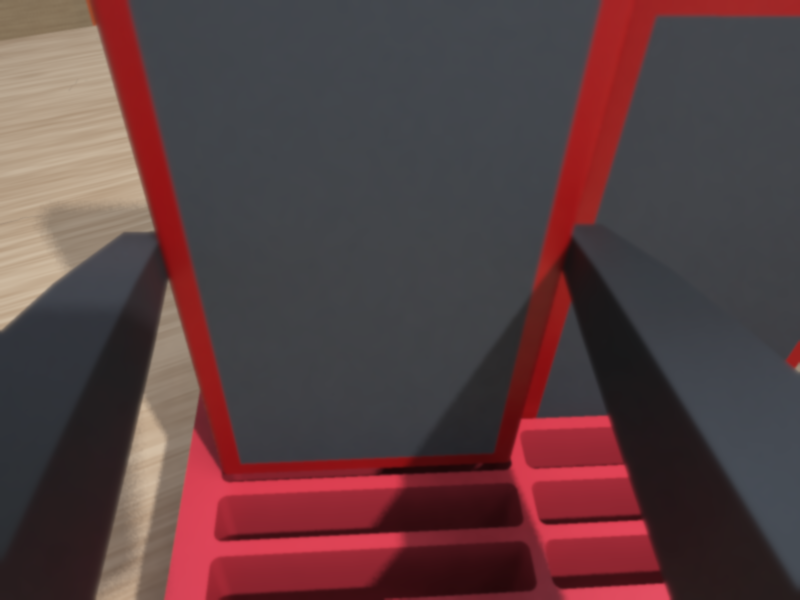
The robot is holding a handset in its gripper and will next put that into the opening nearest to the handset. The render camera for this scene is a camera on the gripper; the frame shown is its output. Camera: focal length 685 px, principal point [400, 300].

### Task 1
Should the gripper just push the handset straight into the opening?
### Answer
Yes. It's lined up and straight, so guide it straight in.

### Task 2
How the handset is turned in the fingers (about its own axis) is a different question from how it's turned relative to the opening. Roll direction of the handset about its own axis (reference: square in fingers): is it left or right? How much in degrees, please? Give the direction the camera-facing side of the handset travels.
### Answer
0°
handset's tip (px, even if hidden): [368, 452]
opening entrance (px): [368, 455]
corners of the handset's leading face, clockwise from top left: [230, 443], [501, 432], [506, 460], [226, 473]
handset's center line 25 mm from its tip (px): [368, 386]
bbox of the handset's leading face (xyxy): [226, 432, 506, 473]
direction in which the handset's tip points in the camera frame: [-0.03, 0.71, 0.71]
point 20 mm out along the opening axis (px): [368, 405]
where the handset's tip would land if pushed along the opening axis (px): [368, 456]
